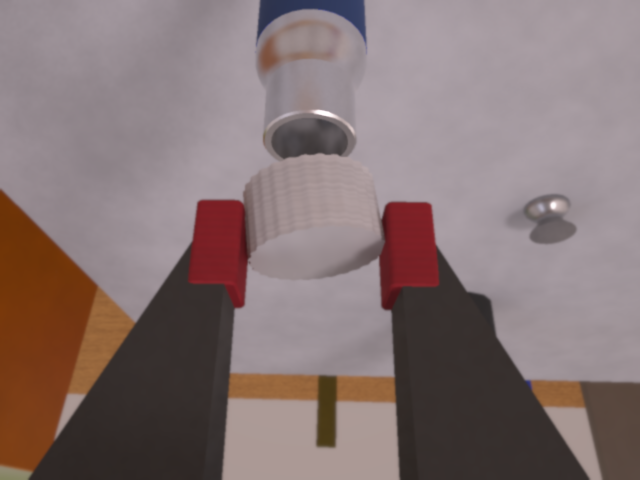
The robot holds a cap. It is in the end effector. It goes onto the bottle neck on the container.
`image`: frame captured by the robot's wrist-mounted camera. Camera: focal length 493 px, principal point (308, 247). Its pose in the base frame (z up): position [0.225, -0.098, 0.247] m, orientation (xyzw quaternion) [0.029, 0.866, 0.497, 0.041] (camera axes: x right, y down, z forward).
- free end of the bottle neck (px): (309, 143)
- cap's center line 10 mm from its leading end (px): (313, 230)
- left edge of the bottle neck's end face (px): (264, 142)
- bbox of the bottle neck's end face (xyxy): [264, 113, 354, 169]
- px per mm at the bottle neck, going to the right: 3.9
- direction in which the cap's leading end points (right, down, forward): [-0.12, -0.91, 0.39]
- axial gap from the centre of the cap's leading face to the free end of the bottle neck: 0.018 m
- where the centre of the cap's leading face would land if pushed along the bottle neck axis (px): (309, 129)
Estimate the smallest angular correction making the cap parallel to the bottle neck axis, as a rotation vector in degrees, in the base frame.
[3, 7, -1]
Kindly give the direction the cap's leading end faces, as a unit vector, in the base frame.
[0.15, -0.14, -0.98]
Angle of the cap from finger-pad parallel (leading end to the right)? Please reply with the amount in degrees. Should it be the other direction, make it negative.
-7.7
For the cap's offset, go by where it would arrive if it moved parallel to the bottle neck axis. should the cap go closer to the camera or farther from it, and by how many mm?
farther from the camera, 6 mm
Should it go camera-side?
No.
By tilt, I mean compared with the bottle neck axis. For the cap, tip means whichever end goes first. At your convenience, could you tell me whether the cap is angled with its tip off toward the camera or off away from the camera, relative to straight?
Toward
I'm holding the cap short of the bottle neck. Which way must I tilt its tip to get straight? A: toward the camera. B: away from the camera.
B
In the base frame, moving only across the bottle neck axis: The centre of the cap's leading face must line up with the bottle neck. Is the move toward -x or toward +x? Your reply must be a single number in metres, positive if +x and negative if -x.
0.001
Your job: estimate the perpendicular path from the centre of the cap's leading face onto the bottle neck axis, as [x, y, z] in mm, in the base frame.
[0.5, 5.5, -0.5]
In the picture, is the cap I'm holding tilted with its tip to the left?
Yes
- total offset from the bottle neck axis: 0.006 m
